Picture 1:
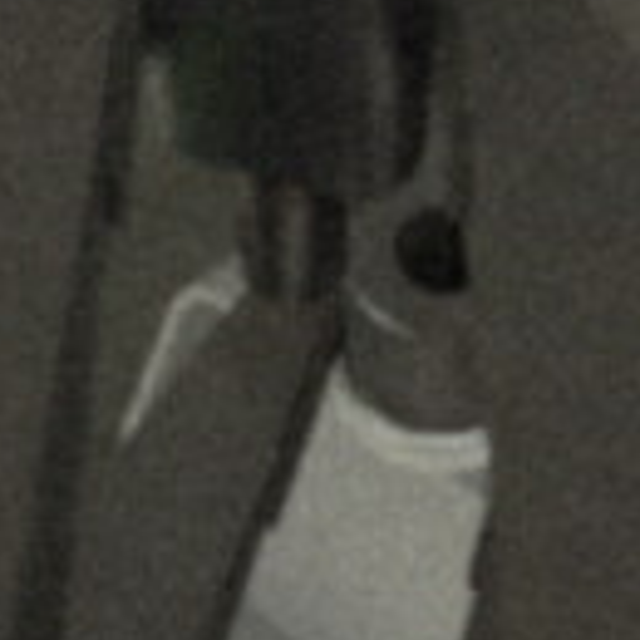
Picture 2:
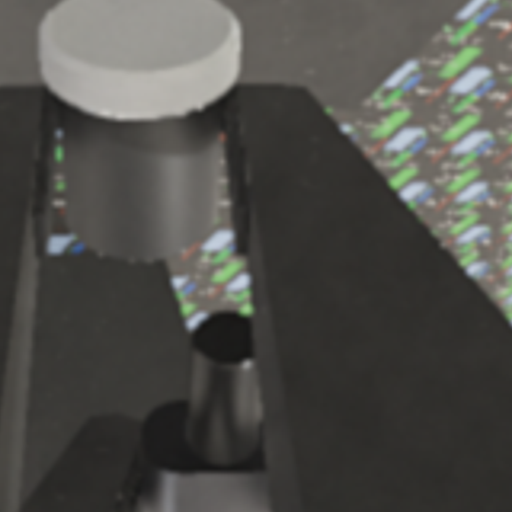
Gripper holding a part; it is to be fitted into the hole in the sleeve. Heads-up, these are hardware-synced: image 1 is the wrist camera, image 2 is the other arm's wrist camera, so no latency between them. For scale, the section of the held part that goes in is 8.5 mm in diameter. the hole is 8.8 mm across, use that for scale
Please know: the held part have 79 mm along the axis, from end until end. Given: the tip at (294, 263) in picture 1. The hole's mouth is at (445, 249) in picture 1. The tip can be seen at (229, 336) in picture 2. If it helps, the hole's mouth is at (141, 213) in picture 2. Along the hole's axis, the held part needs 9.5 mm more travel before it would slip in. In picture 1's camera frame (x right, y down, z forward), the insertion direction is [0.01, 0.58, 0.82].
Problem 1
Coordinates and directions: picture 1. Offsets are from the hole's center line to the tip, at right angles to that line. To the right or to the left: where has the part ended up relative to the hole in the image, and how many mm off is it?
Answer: To the left, 12 mm
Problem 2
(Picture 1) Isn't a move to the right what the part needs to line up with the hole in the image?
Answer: Yes
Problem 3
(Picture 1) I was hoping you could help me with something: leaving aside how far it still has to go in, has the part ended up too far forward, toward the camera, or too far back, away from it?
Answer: forward
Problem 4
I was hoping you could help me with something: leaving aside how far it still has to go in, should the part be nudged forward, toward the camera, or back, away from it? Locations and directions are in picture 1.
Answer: back
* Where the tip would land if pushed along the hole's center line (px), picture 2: (232, 270)
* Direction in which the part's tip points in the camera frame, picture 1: [-0.02, 0.64, 0.77]
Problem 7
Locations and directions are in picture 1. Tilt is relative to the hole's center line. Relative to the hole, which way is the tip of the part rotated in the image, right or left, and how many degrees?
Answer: Left, 2 degrees
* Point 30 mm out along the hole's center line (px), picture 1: (454, 37)
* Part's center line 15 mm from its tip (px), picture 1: (291, 145)
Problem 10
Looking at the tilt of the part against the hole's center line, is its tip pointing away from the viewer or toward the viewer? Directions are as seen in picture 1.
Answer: Toward
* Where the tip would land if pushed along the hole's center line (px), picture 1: (299, 320)
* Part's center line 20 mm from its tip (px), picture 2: (222, 447)
